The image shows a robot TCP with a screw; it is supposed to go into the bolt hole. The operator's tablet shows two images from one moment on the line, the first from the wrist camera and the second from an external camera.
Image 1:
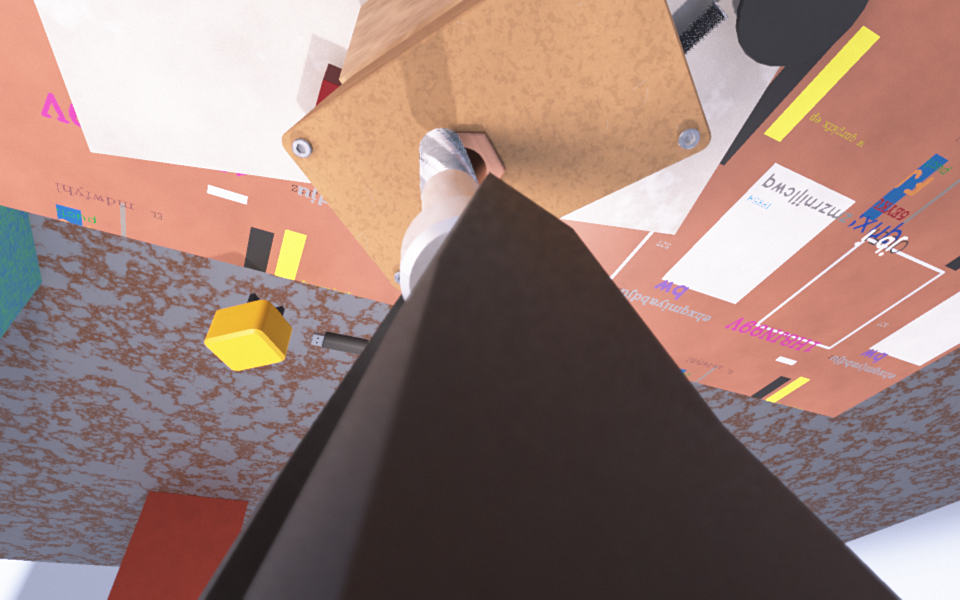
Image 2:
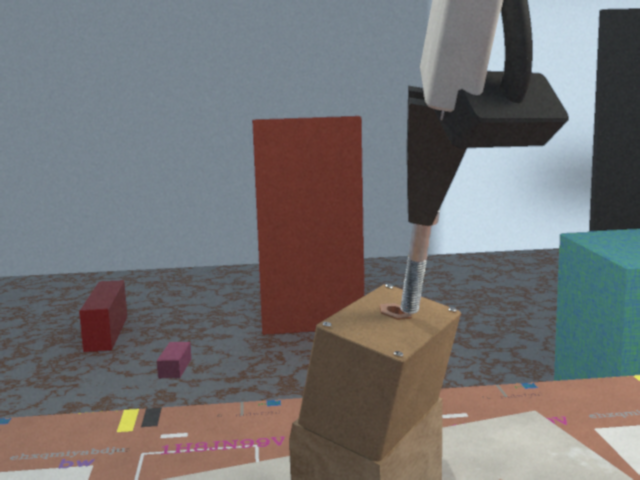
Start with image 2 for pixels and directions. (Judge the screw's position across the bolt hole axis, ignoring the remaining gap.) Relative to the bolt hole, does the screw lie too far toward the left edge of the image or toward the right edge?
It lies too far toward the right edge.
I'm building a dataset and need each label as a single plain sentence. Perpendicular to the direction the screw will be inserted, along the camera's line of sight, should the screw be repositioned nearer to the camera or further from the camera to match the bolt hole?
It should be repositioned further from the camera.
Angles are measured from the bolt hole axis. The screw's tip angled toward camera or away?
away
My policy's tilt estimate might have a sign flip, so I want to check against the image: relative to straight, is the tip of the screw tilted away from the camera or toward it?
The tip is tilted away from the camera.
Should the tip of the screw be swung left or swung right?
It should be swung left.
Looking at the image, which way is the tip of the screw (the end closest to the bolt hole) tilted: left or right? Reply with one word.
right
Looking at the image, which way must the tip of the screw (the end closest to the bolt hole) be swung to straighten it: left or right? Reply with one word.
left
